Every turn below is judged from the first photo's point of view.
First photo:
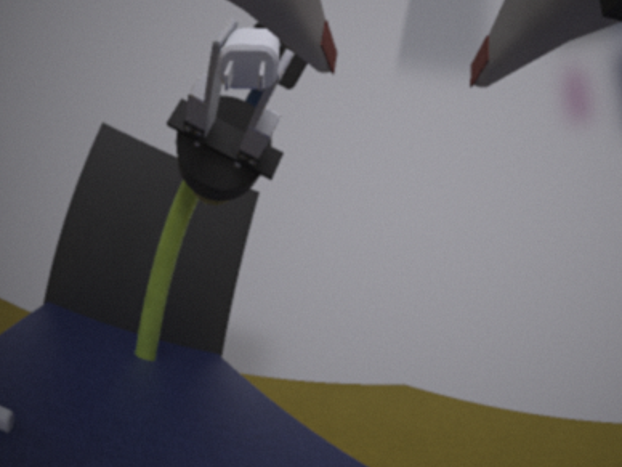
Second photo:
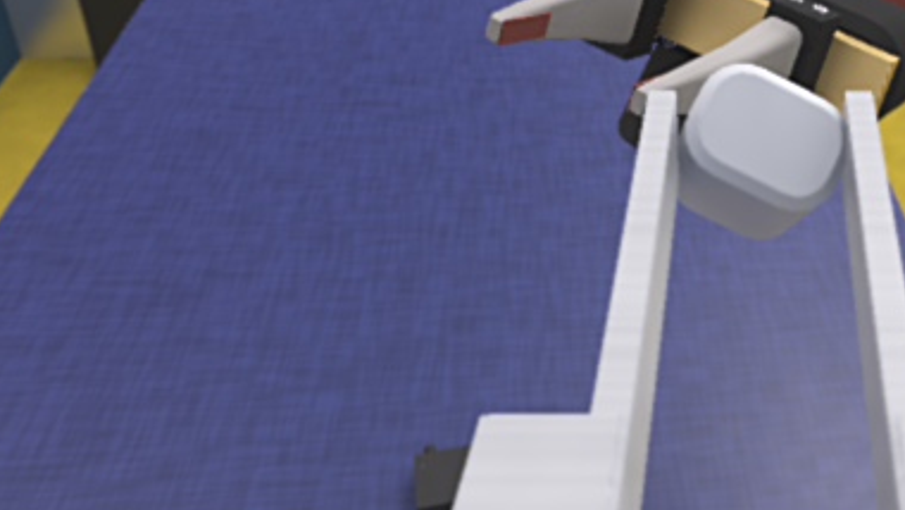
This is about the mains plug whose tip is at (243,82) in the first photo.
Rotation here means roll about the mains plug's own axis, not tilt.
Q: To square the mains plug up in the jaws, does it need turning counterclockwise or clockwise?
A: Clockwise
